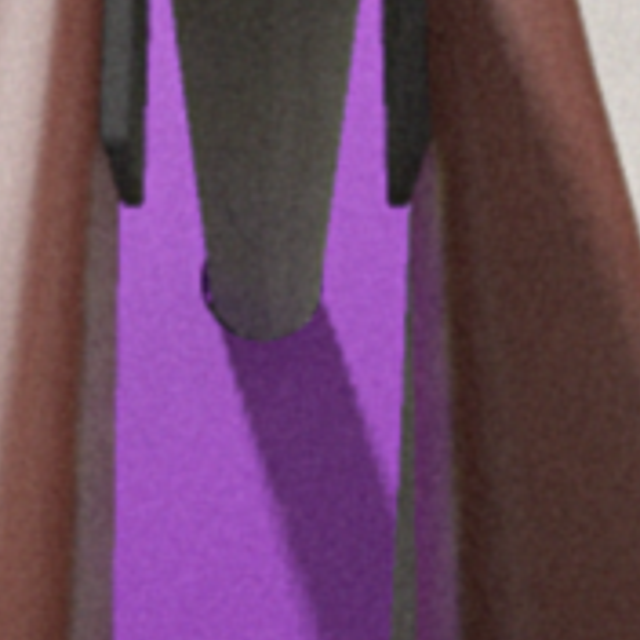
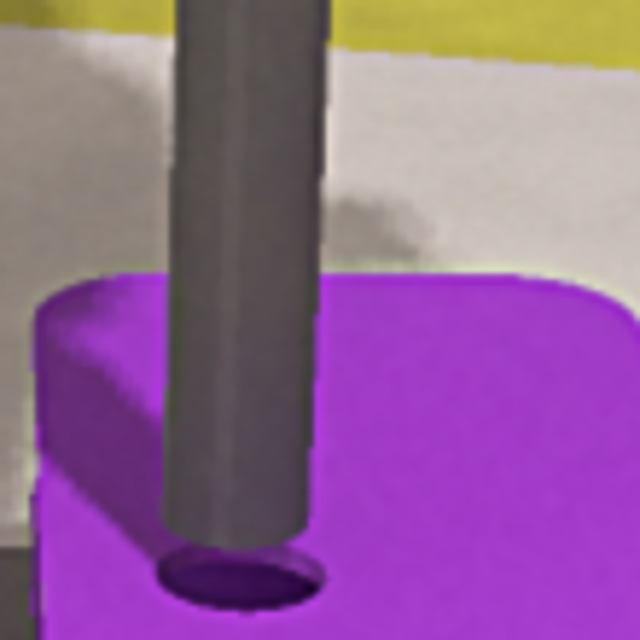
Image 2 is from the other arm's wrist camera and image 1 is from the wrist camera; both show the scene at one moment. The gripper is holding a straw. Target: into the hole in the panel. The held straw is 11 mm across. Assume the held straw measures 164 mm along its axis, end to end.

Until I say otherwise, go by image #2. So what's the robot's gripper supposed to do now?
Move the straw 1 mm nearer to the camera. Then slide it straight in.
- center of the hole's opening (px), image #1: (261, 280)
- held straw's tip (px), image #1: (265, 285)
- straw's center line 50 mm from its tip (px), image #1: (265, 122)
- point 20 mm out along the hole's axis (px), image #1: (261, 229)
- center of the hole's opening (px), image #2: (240, 575)
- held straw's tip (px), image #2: (235, 518)
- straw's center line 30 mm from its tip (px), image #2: (248, 132)
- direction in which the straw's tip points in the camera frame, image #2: [0.00, 0.92, 0.40]
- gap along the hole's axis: 4 mm
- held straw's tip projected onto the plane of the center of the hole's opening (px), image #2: (233, 566)
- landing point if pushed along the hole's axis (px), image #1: (265, 294)

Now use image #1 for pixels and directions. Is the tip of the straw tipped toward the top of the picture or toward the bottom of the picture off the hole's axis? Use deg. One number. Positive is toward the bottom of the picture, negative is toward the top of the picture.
0
